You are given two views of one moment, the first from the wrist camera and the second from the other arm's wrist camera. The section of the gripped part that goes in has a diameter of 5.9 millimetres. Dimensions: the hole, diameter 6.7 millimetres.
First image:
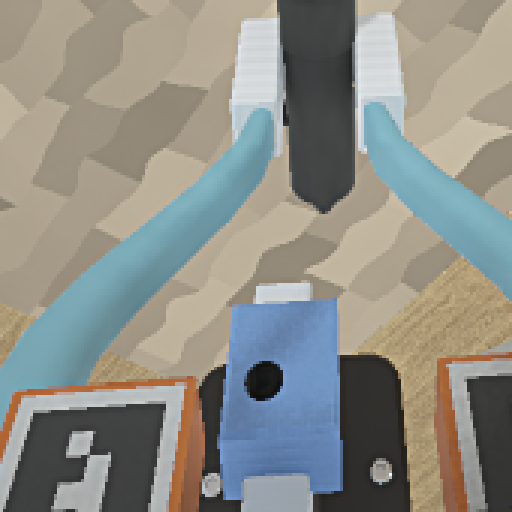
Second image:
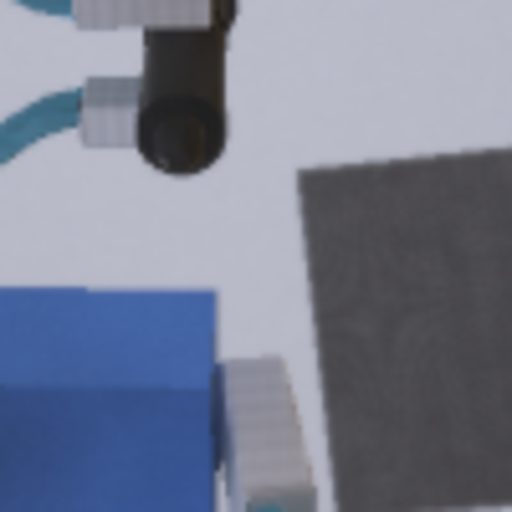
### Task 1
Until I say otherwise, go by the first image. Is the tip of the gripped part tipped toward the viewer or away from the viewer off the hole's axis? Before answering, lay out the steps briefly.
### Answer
If it were straight, the gripped part would be seen about 43° from end-on
It's seen about 41° from end-on
Its tail end leans 43 - 41 = 2° toward the viewer, so its tip points away from the viewer
Answer: Away
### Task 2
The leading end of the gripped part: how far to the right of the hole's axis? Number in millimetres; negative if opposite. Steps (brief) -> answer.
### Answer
Tip at (324, 206), hole at (264, 380)
Gap along the axis ≈ 27.8 mm
Pushed straight in, it lands at (327, 322)
Its miss has a component of 66.1 px to the right
Scale that way ≈ 5.68 px/mm
Offset = 66.1 / 5.68 = 11.6 mm
Answer: 11.6
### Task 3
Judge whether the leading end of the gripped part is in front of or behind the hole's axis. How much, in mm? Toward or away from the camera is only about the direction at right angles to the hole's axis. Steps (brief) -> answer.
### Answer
The first image: tip at (324, 206), hole at (264, 380)
The second image: tip at (179, 162), hole at (67, 390)
Let g be the gap along the axis, d the offset away from the first image's camera, and s the offset to the right in the first image
s ≈ 11.6 mm
In the first image it looks 22.7 mm out along the axis: 0.57 g + 0.82 d - 0.05 s = 22.7
In the second image it looks 7.1 mm across the axis (right is positive): 0.99 d - 0.16 s = 7.1
Solving: g = 27.8 mm, d = 9.0 mm
Answer: 9.0 mm behind
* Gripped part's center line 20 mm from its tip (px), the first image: (321, 116)
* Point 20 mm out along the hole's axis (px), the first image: (258, 296)
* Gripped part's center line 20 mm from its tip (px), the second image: (183, 88)
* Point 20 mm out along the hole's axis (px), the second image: (91, 279)
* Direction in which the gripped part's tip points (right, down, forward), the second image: [-0.02, 0.39, -0.92]
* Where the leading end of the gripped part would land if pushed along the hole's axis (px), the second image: (161, 300)
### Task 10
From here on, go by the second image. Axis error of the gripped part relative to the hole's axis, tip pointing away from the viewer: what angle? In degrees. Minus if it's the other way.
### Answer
-1
